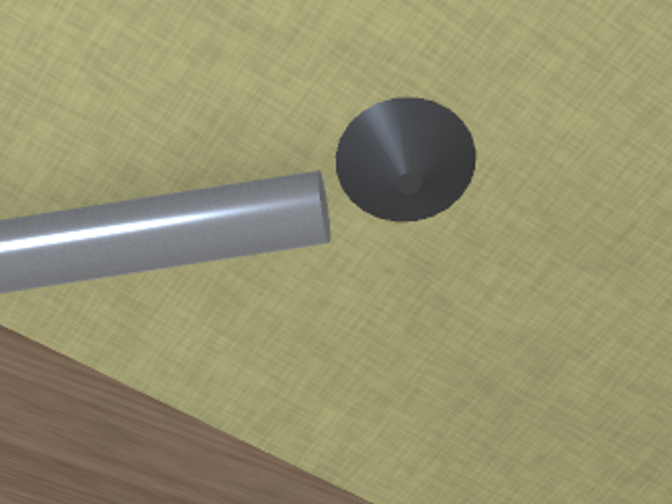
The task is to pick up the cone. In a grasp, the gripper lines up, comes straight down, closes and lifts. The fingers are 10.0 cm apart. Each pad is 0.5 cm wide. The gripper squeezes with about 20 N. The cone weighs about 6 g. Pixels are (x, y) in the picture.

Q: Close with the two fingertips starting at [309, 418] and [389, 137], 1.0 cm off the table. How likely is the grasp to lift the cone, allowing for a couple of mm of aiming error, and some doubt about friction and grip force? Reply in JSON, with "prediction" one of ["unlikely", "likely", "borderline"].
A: {"prediction": "unlikely"}
